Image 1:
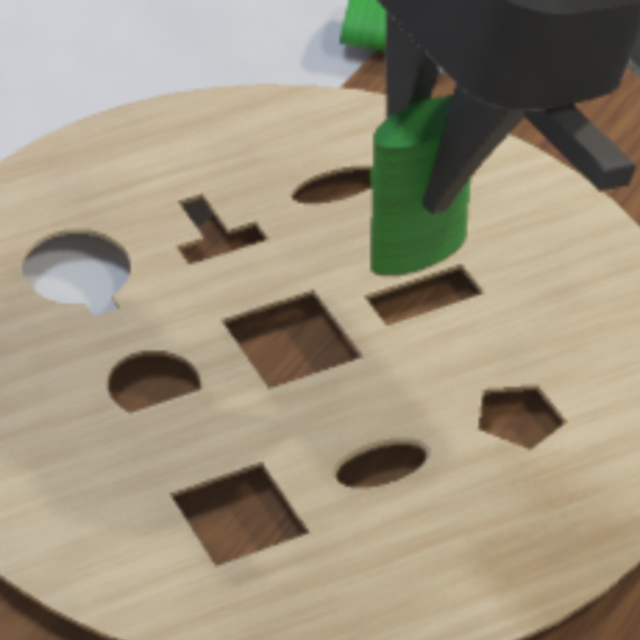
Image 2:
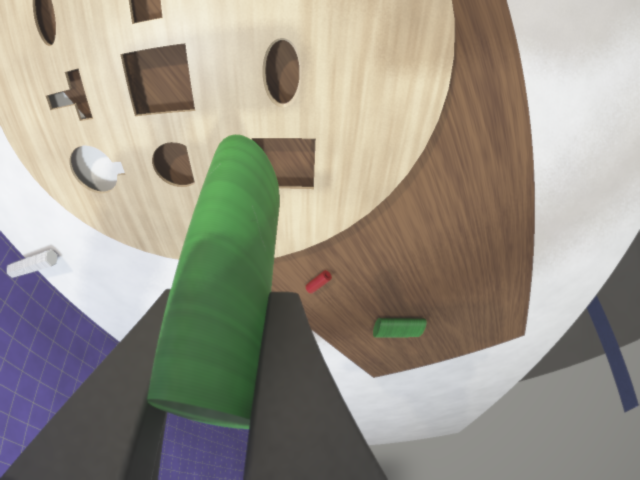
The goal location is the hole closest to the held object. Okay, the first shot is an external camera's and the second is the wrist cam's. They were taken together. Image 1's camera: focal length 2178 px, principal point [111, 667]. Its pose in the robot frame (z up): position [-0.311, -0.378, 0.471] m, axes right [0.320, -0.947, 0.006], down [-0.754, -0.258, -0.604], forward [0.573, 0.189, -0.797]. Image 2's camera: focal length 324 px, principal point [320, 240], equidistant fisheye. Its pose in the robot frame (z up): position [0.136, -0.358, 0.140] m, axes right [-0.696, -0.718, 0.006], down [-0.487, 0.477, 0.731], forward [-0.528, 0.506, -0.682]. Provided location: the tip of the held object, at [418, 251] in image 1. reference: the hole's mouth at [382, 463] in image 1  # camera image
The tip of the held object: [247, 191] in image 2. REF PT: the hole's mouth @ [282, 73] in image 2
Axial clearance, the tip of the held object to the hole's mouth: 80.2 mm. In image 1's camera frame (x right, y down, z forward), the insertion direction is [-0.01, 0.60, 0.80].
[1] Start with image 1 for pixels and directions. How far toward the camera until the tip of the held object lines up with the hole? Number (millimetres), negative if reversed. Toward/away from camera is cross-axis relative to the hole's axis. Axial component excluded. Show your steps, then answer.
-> Image 1: tip at [418, 251], hole at [382, 463]
Image 2: tip at [247, 191], hole at [282, 73]
Let g be the gap along the axis, d the offset away from image 1's camera, and s the offset to the right in image 1
s ≈ 0.9 mm
In image 1 it looks 55.1 mm out along the axis: 0.68 g + 0.73 d = 55.1
In image 2 it looks -0.2 mm across the axis (right is positive): -0.95 d + 0.32 s = -0.2
Solving: g = 80.5 mm, d = 0.5 mm
So: 0.5
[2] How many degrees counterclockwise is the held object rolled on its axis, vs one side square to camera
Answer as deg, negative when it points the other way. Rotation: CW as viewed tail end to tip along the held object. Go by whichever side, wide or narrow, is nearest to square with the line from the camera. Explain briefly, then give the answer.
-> Across its tip, its midline runs from [372, 271] to [463, 231]
Square to the camera, that would run from [364, 249] to [472, 252]
So it's rolled about 34° counterclockwise
So: 34
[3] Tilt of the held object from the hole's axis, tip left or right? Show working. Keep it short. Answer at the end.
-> Tip at [418, 251]
30 mm back along its center line: [422, 162]
If it were straight, that would be at [432, 159]
The difference has a component of 9.2 px left
At about 4.08 px/mm, that's 9.2 / 4.08 = 2.3 mm
Its tail end leans asin(2.3 / 30) = 4° that way, so its tip points right
So: Right
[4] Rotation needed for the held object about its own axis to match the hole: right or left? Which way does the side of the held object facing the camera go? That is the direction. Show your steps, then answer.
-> Across its tip, its midline runs from [372, 271] to [463, 231]
Matched to the hole, that would run from [371, 269] to [465, 232]
So it's rolled about 2° right
So: Left
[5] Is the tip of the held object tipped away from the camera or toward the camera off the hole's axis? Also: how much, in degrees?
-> Away, 3 degrees
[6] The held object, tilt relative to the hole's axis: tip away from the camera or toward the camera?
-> Away
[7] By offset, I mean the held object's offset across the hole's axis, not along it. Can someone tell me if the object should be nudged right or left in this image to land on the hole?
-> It should be nudged left.
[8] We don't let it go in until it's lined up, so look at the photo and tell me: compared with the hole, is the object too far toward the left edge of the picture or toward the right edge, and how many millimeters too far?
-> Toward the right edge, 0.9 mm
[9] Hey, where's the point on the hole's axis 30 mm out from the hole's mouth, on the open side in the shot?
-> [393, 389]
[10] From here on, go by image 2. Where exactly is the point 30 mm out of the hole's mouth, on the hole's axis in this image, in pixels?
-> [273, 100]
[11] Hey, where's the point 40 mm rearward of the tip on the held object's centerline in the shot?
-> [213, 397]
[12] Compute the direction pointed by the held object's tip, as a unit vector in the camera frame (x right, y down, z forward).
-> [0.00, -0.79, 0.61]
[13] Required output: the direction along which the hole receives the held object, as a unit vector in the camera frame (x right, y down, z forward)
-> [-0.01, -0.73, 0.68]
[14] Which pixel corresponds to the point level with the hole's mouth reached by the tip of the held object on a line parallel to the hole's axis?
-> [282, 71]
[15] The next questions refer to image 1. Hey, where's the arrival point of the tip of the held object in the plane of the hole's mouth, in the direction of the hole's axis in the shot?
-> [385, 462]
